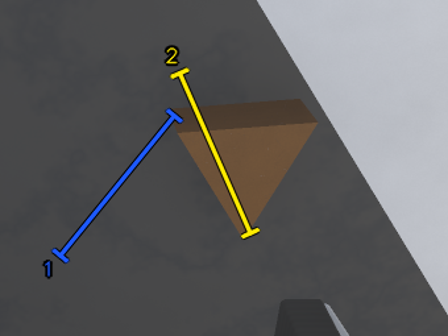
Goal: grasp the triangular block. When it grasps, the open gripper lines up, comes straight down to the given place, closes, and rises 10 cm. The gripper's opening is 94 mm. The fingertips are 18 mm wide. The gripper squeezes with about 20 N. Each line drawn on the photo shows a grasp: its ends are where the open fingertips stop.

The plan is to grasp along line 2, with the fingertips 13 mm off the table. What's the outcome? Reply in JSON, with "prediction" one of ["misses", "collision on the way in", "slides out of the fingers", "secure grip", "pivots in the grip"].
{"prediction": "secure grip"}
